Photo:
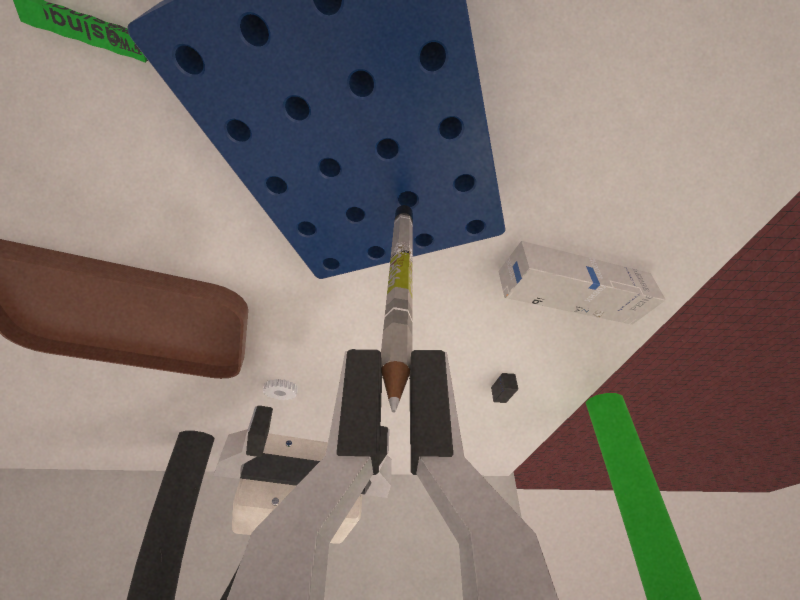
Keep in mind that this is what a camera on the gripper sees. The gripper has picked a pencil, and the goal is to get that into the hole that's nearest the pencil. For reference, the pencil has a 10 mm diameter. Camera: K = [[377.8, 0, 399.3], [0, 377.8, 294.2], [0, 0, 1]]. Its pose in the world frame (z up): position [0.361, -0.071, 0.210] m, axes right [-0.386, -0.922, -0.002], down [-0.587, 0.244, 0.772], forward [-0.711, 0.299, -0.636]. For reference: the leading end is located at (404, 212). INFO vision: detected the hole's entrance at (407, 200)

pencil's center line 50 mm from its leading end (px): (401, 253)
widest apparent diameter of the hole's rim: 19 px
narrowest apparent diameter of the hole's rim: 16 px
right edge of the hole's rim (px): (417, 200)
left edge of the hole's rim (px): (398, 200)
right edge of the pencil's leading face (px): (411, 212)
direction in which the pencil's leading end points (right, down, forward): [0.03, -0.56, 0.83]
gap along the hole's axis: 7 mm
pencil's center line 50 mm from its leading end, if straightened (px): (404, 278)
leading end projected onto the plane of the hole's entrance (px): (403, 205)

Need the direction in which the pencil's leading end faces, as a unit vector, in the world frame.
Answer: [-0.27, 0.09, -0.96]

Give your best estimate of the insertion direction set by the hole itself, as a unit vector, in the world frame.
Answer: [0.00, 0.00, -1.00]

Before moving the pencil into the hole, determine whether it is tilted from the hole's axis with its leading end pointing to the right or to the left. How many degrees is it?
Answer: right, 1.2°

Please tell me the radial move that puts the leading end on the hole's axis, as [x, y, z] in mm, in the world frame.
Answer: [2.4, -3.4, 0.0]

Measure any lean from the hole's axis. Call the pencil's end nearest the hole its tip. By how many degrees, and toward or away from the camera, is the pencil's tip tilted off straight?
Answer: 16.6 degrees, away from the camera.

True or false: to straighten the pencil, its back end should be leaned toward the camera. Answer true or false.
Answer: false

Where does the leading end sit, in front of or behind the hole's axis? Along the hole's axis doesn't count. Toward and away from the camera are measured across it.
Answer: behind

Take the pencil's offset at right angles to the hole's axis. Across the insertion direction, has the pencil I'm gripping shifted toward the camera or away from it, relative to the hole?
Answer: It has shifted away from the camera.

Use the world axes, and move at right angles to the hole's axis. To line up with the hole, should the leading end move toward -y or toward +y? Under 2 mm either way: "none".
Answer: -y
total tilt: 16.7°
